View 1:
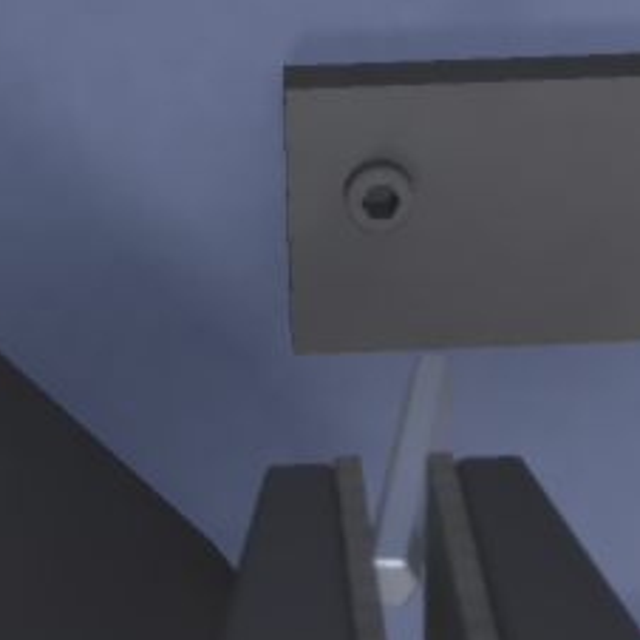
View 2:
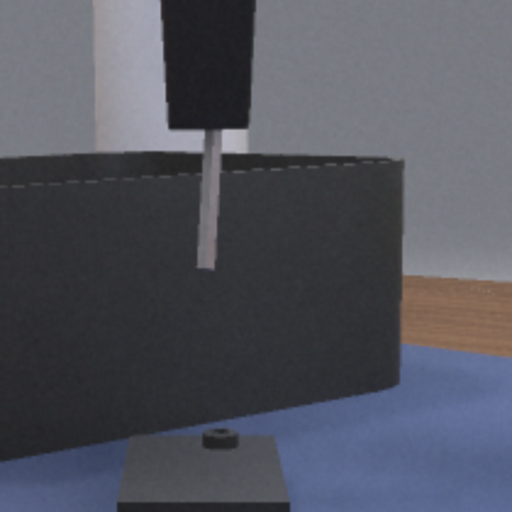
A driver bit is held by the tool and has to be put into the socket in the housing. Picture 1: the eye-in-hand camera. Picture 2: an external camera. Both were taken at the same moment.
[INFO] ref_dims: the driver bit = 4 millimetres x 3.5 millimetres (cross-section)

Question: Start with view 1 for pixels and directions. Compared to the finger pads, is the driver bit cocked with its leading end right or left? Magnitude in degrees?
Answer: right, 12 degrees
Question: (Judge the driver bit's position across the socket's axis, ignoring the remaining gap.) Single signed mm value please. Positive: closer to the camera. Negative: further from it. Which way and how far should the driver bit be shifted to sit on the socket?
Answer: 3
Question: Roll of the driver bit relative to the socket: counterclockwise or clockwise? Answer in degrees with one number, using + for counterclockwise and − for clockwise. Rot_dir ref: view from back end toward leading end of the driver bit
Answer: 0
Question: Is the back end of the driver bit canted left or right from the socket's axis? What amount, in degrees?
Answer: left, 10 degrees
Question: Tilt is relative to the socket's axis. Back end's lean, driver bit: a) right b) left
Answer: b
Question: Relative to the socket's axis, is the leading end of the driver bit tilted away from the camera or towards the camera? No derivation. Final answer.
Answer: away
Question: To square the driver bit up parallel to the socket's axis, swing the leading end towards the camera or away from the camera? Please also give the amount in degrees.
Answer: towards, 6 degrees
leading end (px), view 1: (433, 372)
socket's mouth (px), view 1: (380, 202)
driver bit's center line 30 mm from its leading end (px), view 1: (396, 549)
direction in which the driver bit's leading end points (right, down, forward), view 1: [0.17, -0.45, 0.88]
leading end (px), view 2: (205, 270)
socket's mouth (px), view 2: (220, 431)
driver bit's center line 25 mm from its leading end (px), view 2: (212, 144)
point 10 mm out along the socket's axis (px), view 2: (220, 383)
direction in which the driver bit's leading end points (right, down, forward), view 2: [-0.06, 1.00, 0.00]
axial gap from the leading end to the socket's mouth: 33 mm
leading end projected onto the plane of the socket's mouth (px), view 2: (206, 433)
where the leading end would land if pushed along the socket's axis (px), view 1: (396, 226)
